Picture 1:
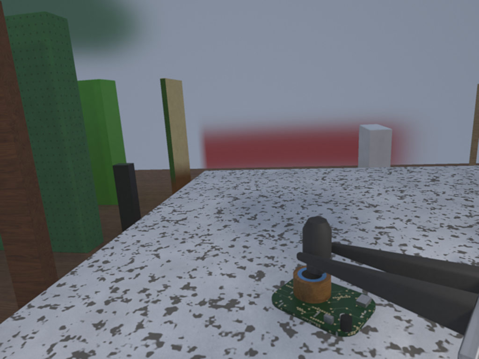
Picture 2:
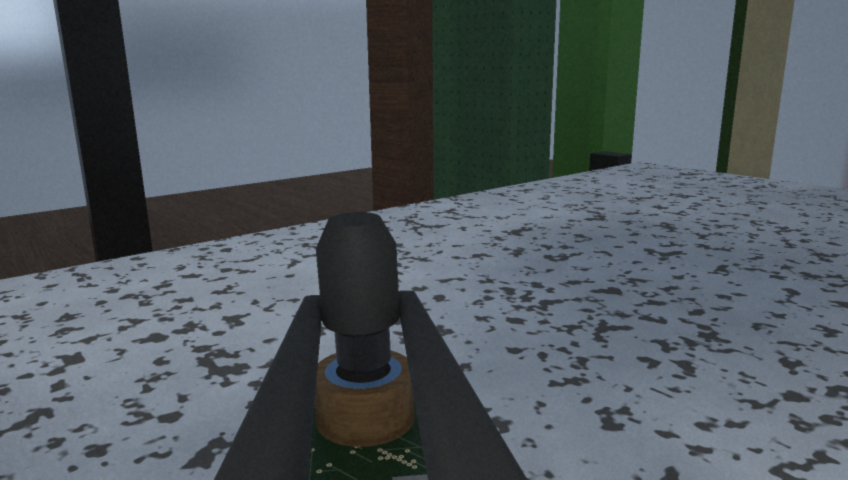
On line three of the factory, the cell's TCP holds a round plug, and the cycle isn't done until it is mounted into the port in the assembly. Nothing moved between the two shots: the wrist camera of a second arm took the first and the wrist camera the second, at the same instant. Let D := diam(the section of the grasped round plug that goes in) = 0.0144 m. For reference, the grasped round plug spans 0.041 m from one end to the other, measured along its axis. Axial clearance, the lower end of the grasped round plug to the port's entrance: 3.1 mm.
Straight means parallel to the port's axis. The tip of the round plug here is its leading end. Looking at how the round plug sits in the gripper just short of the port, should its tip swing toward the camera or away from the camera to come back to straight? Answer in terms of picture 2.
Its tip should swing 1.8° toward the camera.
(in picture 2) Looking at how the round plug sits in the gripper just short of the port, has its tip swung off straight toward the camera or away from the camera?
Its tip has swung 1.8° away from the camera.
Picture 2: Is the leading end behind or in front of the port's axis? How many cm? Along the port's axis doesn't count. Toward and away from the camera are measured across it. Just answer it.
in front, 0.36 cm
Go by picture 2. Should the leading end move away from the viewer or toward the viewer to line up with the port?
away
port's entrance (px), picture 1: (311, 274)
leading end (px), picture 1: (316, 271)
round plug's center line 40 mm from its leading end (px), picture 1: (317, 220)
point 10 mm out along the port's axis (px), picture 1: (311, 261)
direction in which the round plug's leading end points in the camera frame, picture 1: [0.05, 0.96, 0.27]
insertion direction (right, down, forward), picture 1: [0.06, 0.97, 0.23]
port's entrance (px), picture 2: (363, 369)
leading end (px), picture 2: (364, 365)
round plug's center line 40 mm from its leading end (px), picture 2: (354, 221)
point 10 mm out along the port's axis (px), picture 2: (362, 335)
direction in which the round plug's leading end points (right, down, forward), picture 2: [0.03, 0.95, 0.31]
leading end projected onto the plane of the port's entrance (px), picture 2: (364, 375)
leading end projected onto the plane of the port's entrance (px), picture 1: (316, 275)
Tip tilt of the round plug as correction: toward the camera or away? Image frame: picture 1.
As correction, the tip should be tilted 2.1° toward the camera.
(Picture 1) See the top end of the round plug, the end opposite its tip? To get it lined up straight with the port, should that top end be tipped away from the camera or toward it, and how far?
Away from the camera, 2.1 degrees.
